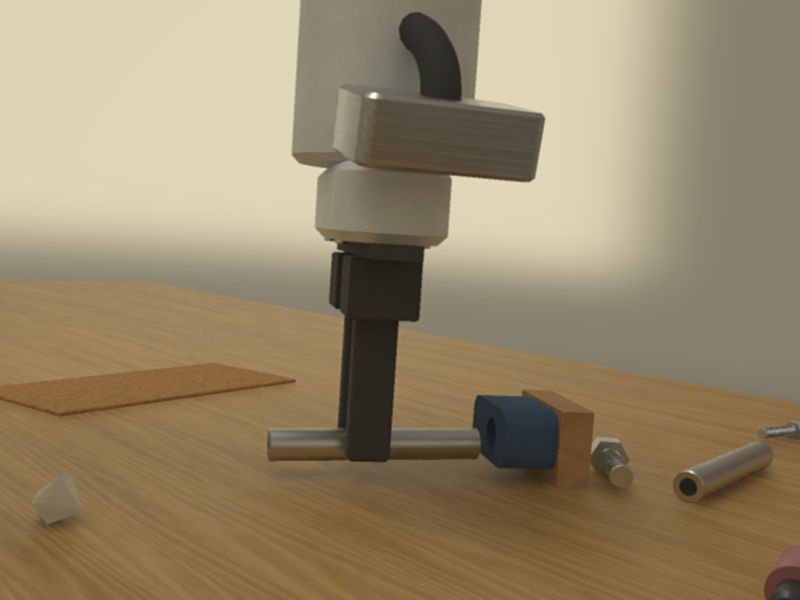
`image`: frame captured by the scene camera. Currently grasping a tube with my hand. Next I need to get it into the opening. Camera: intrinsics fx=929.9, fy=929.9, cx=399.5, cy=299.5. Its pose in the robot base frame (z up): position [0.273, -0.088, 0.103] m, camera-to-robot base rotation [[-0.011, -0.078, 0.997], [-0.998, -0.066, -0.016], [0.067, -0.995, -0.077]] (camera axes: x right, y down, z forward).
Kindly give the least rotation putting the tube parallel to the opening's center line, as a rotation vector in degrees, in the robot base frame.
[1, 0, -3]

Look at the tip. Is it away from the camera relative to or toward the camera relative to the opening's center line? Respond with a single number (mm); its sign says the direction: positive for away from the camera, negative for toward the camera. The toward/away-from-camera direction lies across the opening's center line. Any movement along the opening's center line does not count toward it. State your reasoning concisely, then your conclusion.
Tip at (475, 443), opening at (491, 433)
Gap along the axis ≈ 6.6 mm
Pushed straight in, it lands at (490, 444)
Its miss has a component of 0.8 px away from the camera
Scale that way ≈ 0.7 px/mm
Offset = 0.8 / 0.7 = 1.1 mm
So: 1.1

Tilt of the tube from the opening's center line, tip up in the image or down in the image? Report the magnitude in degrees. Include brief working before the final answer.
Tip at (475, 443)
50 mm back along its center line: (361, 444)
If it were straight, that would be at (360, 441)
The difference has a component of 2.7 px down in the image
At about 2.43 px/mm, that's 2.7 / 2.43 = 1.1 mm
Its tail end leans asin(1.1 / 50) = 1° that way, so its tip points up in the image
So: 1 degree up

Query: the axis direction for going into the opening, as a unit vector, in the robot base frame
[0.19, -0.98, 0.00]

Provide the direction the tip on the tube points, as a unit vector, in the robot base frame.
[0.23, -0.97, 0.01]

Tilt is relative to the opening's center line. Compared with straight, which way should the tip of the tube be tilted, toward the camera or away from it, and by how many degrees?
Toward the camera, 2°

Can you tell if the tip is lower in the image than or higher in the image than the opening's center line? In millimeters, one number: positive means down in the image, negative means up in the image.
4.7

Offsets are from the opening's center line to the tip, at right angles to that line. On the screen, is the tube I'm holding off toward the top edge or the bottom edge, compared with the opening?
bottom

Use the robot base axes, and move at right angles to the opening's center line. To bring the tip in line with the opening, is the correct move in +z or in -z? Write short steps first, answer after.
Move down in the image ≈ -4.7 mm, along [-0.22, -0.04, -0.97]
Move away from the camera ≈ -1.1 mm, along [0.96, 0.18, -0.23]
z: -4.7 × -0.97 + -1.1 × -0.23 = 4.8 mm
So: +z

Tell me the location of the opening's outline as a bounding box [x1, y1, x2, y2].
[486, 417, 495, 448]

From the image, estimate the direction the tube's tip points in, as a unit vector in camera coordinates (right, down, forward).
[0.97, 0.03, 0.25]

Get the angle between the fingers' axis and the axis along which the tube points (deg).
91

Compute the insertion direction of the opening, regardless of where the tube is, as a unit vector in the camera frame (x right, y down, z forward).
[0.98, 0.05, 0.20]
